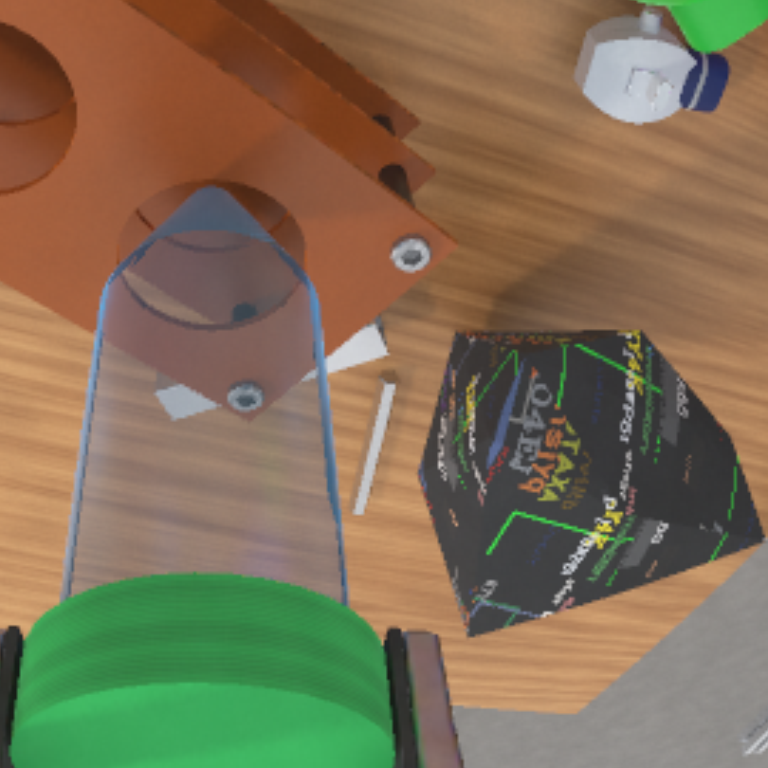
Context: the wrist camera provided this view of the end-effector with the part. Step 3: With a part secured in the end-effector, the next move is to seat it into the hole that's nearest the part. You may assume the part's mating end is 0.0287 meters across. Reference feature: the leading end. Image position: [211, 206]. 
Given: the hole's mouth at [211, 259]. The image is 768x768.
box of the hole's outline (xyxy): [116, 179, 306, 330]
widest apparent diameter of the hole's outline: 190 px
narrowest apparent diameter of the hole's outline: 150 px
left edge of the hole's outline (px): [116, 257]
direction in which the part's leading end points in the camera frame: [0.00, -0.66, 0.75]
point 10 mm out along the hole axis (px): [210, 300]
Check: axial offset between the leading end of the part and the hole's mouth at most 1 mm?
yes
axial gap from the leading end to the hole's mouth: 0.1 mm
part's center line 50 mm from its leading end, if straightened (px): [206, 461]
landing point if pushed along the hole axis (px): [211, 205]
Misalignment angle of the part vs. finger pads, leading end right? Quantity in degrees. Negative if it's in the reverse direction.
0
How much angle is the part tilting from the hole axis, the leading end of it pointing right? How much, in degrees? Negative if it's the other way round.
0
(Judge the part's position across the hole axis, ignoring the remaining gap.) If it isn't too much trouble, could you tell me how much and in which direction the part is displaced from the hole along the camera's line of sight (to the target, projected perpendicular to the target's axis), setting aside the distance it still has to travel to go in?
10.2 mm toward the camera
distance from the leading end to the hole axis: 10.2 mm
